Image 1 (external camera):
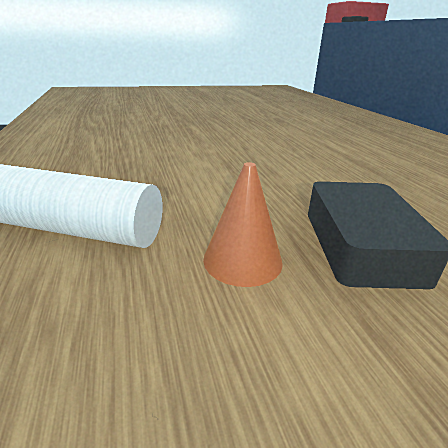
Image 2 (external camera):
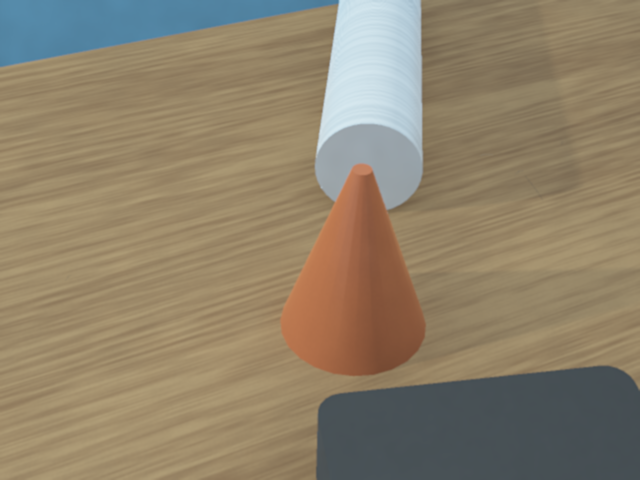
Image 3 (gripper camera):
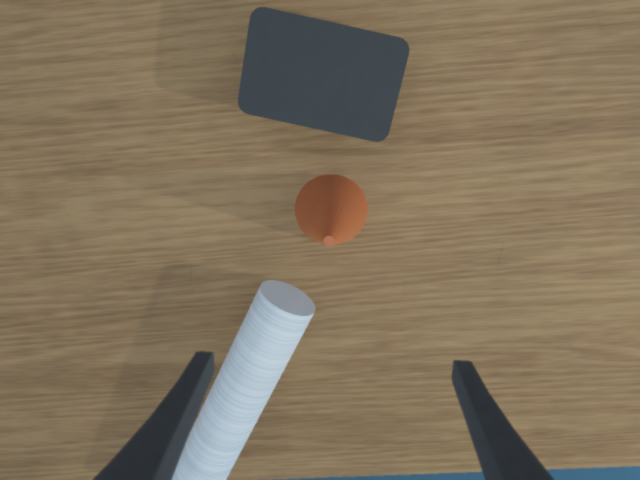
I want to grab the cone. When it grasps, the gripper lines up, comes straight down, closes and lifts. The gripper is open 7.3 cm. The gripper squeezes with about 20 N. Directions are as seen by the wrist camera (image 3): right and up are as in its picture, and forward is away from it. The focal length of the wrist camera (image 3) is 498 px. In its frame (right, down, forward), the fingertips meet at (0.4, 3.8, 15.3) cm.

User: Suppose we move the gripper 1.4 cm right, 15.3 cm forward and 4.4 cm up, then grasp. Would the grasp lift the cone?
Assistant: Yes.

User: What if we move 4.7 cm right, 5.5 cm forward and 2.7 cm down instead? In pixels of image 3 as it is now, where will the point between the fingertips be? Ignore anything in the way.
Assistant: (440, 396)

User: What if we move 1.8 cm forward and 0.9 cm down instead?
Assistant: (331, 377)
